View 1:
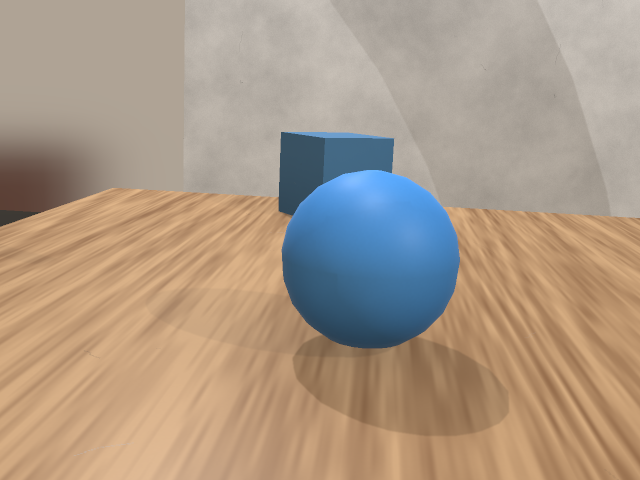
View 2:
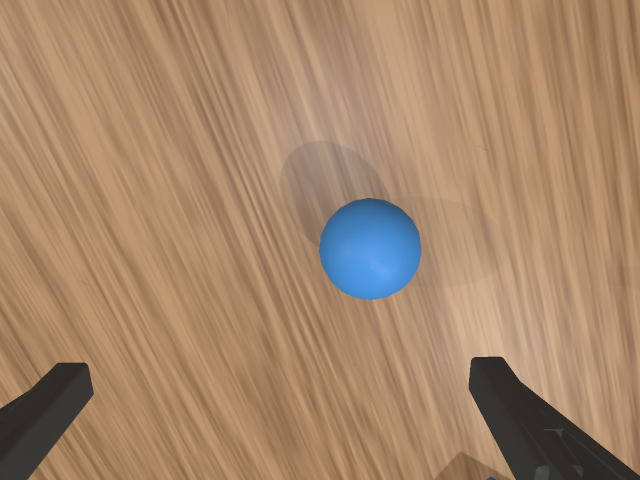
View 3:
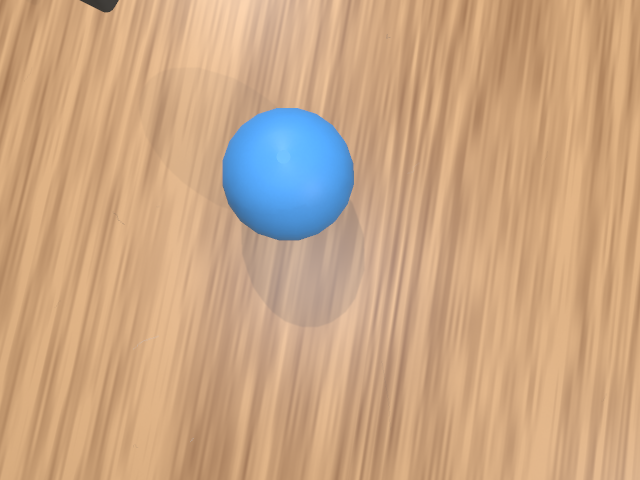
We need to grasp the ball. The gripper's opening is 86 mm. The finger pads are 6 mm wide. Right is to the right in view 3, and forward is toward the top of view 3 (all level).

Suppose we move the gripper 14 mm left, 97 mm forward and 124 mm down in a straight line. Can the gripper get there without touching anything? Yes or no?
Yes
